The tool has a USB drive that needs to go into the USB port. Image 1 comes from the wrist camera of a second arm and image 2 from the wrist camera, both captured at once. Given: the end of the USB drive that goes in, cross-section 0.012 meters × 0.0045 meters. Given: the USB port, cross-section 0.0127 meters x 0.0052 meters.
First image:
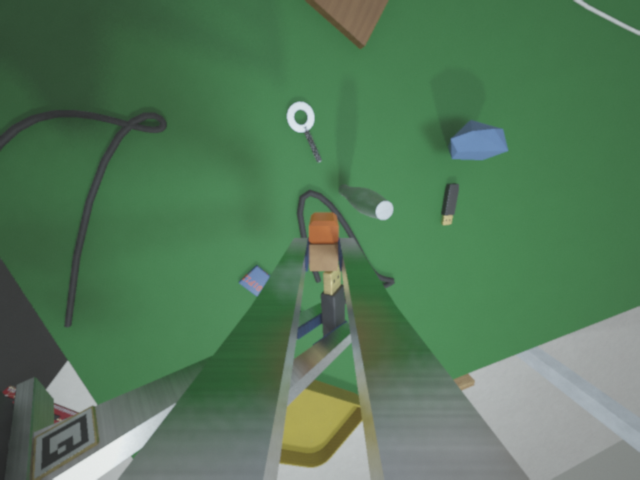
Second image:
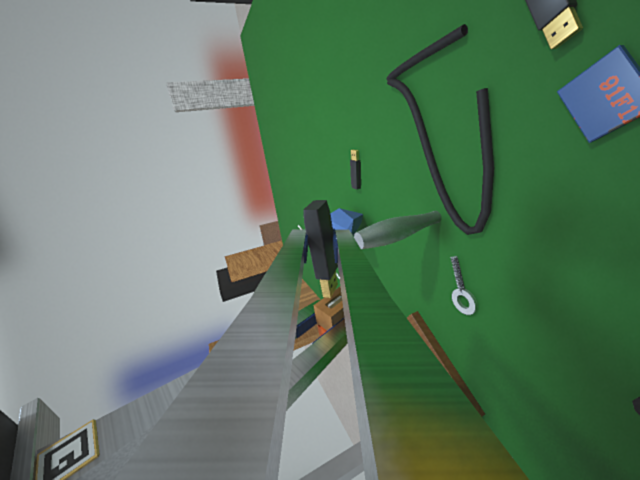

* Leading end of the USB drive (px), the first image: (331, 268)
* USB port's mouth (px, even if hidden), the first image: (323, 262)
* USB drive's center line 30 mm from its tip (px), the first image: (333, 317)
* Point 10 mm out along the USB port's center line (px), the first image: (323, 279)
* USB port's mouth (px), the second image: (336, 300)
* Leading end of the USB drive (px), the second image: (330, 290)
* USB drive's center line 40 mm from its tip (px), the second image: (318, 223)
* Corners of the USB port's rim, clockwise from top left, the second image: (324, 304), (340, 292), (347, 296), (331, 309)
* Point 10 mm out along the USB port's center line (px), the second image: (334, 285)
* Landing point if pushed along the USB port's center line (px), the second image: (331, 296)
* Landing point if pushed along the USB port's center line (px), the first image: (331, 261)
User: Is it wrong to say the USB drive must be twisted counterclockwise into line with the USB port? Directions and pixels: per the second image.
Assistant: Yes
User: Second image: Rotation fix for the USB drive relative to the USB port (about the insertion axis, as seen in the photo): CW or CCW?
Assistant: CW
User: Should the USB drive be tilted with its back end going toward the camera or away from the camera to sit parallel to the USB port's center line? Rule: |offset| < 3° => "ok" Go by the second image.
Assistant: ok
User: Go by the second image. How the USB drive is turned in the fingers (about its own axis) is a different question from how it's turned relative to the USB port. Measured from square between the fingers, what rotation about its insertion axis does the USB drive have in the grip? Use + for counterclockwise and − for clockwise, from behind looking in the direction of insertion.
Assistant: -21.9°
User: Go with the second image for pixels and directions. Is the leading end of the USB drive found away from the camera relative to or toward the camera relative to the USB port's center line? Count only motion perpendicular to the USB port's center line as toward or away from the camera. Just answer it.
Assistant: Away
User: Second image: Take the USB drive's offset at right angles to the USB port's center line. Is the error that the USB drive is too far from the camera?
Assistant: Yes
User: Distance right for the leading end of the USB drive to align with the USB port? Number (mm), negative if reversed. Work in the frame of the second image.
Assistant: 2
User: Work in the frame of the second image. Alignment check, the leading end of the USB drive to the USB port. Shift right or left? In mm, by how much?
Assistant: Right, 2 mm
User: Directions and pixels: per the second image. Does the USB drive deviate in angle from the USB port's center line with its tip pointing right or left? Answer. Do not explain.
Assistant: Right
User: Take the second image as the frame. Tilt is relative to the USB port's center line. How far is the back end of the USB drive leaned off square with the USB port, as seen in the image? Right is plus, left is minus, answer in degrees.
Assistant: -1.7°
